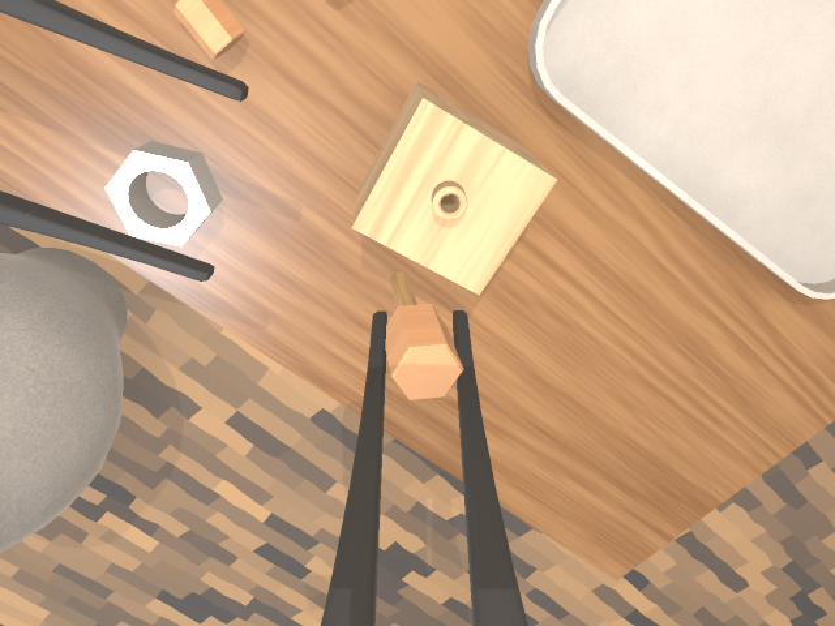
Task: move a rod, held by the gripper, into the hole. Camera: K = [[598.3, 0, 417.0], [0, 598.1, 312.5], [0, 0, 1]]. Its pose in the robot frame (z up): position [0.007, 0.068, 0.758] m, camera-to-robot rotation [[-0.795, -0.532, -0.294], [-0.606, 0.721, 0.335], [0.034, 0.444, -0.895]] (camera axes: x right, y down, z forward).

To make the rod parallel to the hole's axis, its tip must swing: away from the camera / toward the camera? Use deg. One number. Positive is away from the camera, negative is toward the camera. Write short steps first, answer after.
Tip at (399, 279)
30 mm back along its center line: (416, 336)
If it were straight, that would be at (400, 332)
The difference has a component of 7.2 px away from the camera
At about 3.9 px/mm, that's 7.2 / 3.9 = 1.8 mm
Its tail end leans asin(1.8 / 30) = 3° that way, so its tip points toward the camera
=> +3
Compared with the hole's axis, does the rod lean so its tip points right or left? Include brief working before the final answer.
Tip at (399, 279)
30 mm back along its center line: (416, 336)
If it were straight, that would be at (400, 332)
The difference has a component of 15.5 px right
At about 4.42 px/mm, that's 15.5 / 4.42 = 3.5 mm
Its tail end leans asin(3.5 / 30) = 7° that way, so its tip points left
=> left
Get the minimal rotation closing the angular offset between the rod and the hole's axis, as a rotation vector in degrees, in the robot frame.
[-2, 7, 0]
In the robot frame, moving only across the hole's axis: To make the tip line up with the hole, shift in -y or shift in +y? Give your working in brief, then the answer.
Move right ≈ 17.2 mm, along [-0.70, -0.71, 0.00]
Move away from the camera ≈ -11.5 mm, along [-0.71, 0.70, 0.00]
y: 17.2 × -0.71 + -11.5 × 0.7 = -20.3 mm
=> -y
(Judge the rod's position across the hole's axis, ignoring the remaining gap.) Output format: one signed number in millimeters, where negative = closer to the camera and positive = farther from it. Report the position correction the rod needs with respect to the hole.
-11.5
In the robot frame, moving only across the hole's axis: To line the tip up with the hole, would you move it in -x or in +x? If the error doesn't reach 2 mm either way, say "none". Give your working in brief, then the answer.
Move right ≈ 17.2 mm, along [-0.70, -0.71, 0.00]
Move away from the camera ≈ -11.5 mm, along [-0.71, 0.70, 0.00]
x: 17.2 × -0.7 + -11.5 × -0.71 = -3.9 mm
=> -x
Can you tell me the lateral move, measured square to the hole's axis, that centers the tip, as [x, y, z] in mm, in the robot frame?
[-4.0, -20.3, 0.0]
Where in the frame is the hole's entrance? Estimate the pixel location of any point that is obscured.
(450, 204)
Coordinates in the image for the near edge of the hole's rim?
(449, 194)
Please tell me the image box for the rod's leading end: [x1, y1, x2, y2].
[390, 271, 408, 288]
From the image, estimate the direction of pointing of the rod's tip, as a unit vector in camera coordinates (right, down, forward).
[-0.16, -0.48, 0.86]
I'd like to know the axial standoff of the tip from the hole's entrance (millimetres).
24.5 mm
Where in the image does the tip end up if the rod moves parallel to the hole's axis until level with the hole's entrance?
(398, 248)
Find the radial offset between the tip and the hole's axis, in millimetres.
20.7 mm
